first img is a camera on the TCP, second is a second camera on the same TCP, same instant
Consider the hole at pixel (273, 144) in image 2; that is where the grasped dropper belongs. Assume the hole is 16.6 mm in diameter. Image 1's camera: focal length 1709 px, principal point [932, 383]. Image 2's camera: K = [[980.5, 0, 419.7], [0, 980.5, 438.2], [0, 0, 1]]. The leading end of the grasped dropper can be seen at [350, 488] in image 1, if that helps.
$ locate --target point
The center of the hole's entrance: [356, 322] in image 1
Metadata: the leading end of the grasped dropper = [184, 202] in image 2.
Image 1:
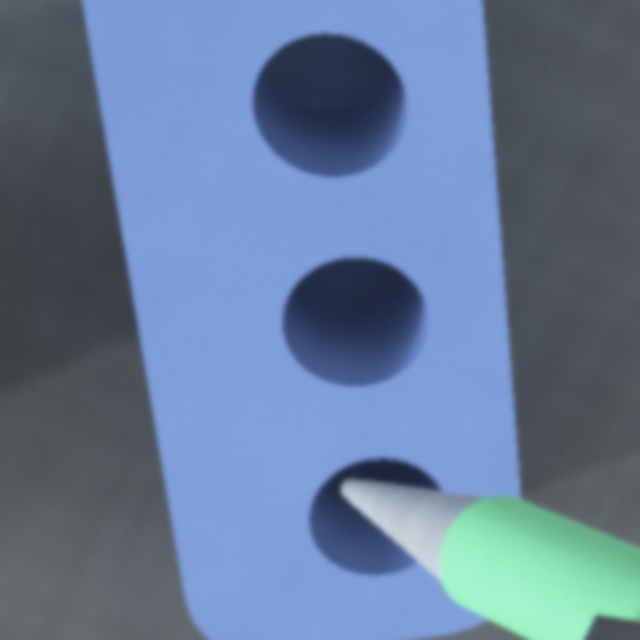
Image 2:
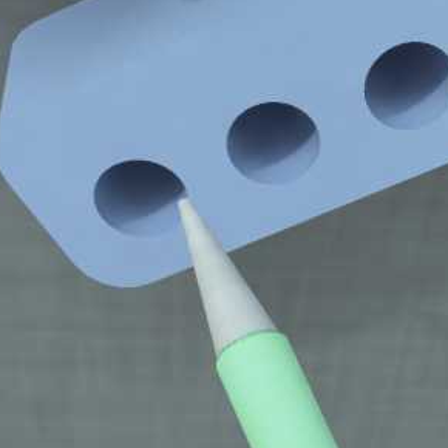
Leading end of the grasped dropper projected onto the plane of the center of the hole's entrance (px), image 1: [347, 450]
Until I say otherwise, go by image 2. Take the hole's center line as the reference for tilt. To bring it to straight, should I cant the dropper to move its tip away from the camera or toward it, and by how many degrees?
Tip away from the camera, 22°
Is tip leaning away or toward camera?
toward
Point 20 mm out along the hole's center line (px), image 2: [284, 211]
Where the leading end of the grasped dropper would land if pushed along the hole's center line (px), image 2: [182, 167]
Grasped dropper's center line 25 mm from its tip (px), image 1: [465, 540]
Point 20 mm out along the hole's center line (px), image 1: [364, 389]
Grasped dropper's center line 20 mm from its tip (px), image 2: [228, 300]
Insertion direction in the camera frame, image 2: [-0.18, -0.74, 0.64]
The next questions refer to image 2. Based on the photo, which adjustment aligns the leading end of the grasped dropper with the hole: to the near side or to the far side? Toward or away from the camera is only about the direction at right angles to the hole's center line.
Near side
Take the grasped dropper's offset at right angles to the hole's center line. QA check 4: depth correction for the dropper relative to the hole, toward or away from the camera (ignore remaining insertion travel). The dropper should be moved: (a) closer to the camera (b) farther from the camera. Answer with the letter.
a
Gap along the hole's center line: 10.5 mm
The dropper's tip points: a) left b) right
a
